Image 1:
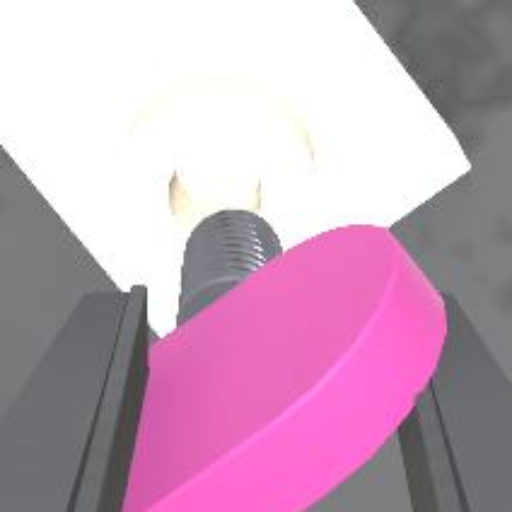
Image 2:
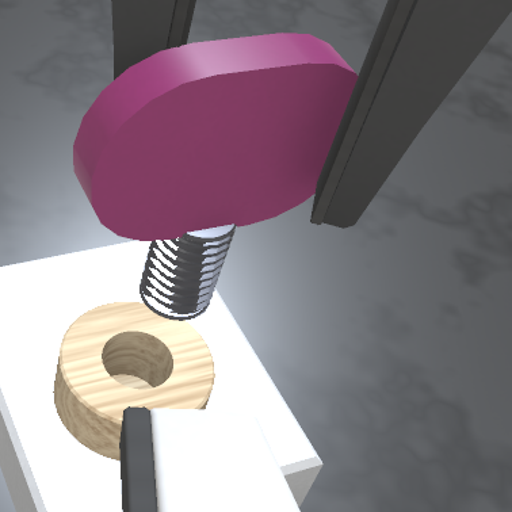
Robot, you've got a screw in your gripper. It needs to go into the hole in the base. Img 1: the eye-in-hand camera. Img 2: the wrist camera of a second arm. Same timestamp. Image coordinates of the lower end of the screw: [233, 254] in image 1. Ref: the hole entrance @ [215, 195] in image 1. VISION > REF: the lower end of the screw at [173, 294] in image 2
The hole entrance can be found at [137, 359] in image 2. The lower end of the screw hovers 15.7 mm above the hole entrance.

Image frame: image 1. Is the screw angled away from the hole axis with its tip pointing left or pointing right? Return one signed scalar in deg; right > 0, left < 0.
-1
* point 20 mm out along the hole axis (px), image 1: [205, 271]
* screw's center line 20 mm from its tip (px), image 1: [232, 355]
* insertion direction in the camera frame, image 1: [0.00, -0.17, 0.99]
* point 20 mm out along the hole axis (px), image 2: [161, 267]
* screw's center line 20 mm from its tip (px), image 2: [207, 186]
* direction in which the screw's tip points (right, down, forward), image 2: [-0.11, 0.70, 0.71]
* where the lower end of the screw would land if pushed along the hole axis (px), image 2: [154, 364]
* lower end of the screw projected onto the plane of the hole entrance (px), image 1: [237, 196]
